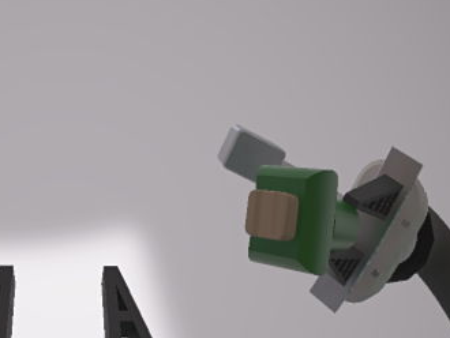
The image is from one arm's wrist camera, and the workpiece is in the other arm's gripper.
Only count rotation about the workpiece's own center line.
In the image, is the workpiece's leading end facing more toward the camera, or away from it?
toward
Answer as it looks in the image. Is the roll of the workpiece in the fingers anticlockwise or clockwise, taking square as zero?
anticlockwise
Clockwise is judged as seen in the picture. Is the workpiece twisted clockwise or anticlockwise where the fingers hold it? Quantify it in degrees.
anticlockwise, 25 degrees
